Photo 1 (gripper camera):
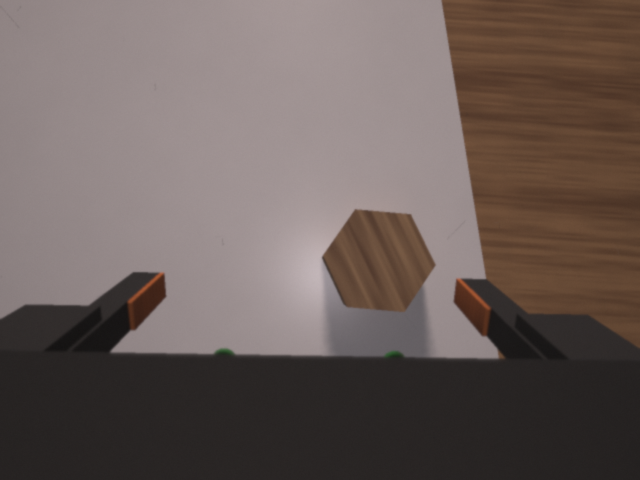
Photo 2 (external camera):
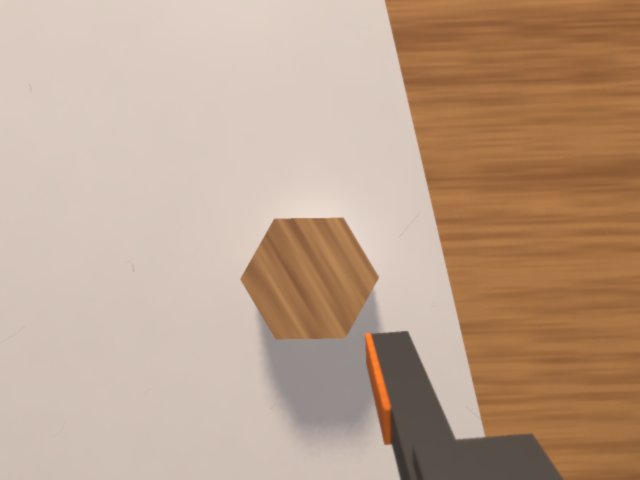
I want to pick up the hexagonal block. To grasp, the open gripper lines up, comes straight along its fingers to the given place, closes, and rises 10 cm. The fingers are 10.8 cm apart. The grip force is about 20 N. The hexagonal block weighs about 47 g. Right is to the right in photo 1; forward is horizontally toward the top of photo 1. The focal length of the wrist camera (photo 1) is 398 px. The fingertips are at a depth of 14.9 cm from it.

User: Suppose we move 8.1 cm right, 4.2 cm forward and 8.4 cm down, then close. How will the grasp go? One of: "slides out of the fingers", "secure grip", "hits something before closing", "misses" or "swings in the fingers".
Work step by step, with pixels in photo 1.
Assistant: Open fingertips: [356, 211] and [536, 215]
Their height above the table: 1.9 cm
Way in: a finger hits the hexagonal block at [356, 222].
Answer: hits something before closing

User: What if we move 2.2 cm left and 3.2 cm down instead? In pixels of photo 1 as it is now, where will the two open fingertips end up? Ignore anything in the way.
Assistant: [142, 283] and [382, 288]

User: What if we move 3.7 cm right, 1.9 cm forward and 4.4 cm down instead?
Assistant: [276, 244] and [496, 248]
